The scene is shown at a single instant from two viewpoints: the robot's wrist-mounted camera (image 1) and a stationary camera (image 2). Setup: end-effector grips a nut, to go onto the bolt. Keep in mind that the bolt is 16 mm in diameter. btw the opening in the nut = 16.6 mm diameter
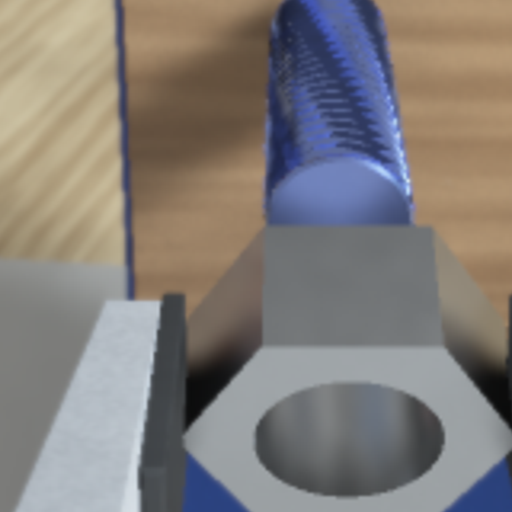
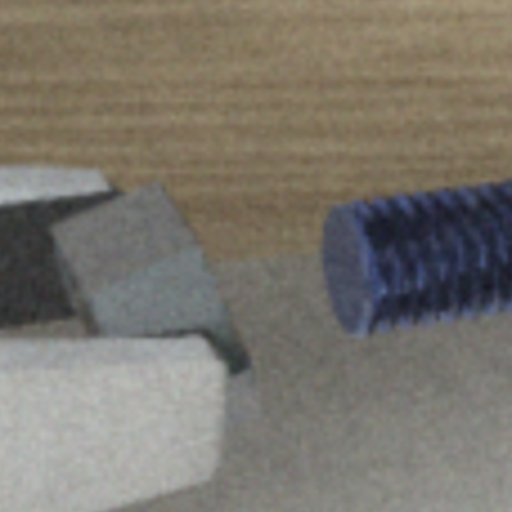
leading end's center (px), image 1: [344, 317]
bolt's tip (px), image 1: [339, 225]
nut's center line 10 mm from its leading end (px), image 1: [347, 407]
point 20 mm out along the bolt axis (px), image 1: [346, 332]
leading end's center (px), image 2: [211, 298]
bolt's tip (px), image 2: [343, 270]
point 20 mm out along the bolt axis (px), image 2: [175, 294]
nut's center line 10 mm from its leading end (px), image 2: [130, 334]
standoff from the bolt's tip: 15.7 mm
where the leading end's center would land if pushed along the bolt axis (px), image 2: [342, 279]
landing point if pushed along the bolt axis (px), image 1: [339, 235]
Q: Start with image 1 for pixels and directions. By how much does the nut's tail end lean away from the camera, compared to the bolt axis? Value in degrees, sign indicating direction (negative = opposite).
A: 19
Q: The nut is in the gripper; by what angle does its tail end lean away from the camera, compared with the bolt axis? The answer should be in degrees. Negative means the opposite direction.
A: 19
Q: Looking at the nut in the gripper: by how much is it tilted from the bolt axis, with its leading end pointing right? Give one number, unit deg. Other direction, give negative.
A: 1
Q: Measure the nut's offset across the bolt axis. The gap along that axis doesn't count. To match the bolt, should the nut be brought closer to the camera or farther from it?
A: Closer
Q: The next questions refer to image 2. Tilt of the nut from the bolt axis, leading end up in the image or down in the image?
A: up
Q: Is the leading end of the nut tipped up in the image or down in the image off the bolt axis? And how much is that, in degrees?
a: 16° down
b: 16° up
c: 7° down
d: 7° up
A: b
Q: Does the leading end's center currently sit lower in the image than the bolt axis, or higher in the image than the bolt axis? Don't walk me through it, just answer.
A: lower
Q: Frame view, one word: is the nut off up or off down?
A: down
